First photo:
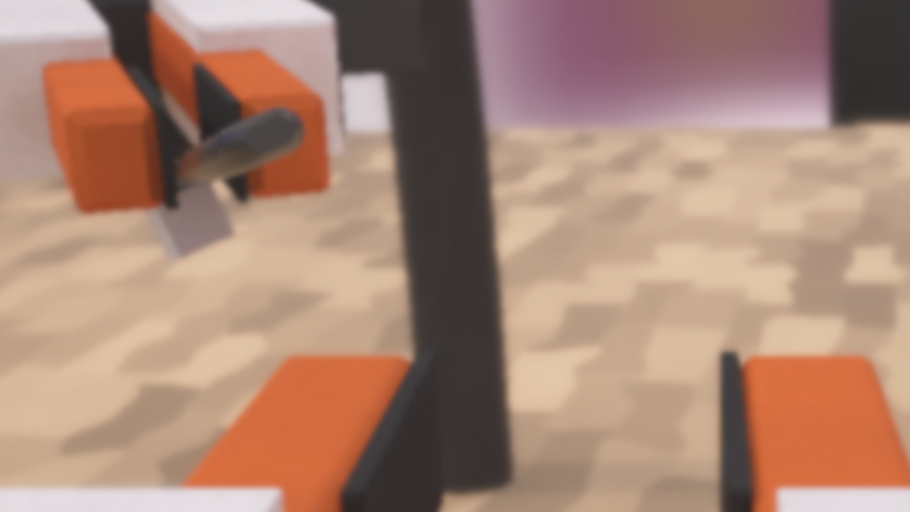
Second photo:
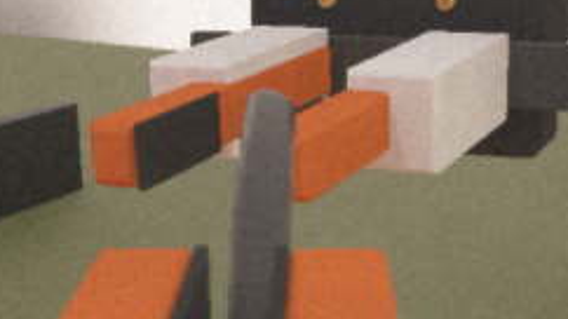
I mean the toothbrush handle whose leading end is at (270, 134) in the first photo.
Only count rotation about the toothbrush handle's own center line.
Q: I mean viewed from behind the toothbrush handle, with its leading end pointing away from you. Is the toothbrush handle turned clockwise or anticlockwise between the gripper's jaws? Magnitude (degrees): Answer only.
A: 18.1° clockwise

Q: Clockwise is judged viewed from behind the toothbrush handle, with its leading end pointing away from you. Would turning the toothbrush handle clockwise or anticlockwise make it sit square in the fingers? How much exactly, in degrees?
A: 18.1° anticlockwise

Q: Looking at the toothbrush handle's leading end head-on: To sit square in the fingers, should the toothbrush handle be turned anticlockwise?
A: no
